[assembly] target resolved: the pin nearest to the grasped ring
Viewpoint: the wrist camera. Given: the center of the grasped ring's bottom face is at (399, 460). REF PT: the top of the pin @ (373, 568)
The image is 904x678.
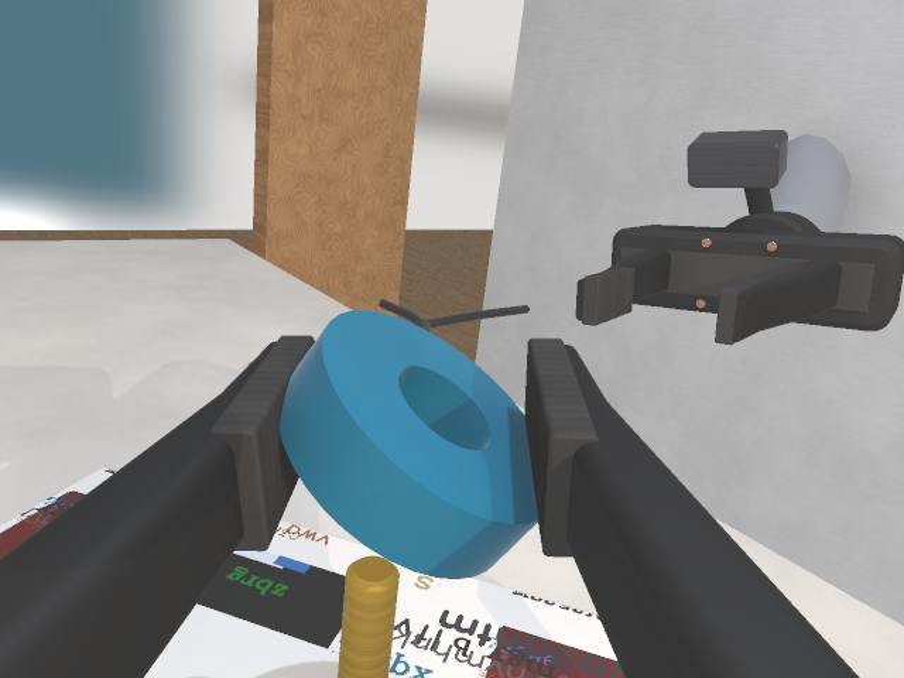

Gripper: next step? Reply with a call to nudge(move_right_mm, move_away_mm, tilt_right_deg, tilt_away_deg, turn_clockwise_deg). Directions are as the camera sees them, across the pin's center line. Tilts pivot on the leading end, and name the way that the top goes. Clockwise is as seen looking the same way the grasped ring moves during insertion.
nudge(-3.0, 9.5, -30, 9, 0)
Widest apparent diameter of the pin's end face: 40 px
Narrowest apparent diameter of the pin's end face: 26 px
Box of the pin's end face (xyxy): [353, 555, 393, 581]
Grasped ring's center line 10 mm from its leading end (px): (430, 424)
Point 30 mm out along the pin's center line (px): (385, 442)
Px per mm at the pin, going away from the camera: 3.0
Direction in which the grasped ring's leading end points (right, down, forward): [-0.59, 0.72, 0.36]
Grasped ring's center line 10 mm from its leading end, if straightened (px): (404, 411)
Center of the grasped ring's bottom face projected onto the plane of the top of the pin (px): (384, 599)
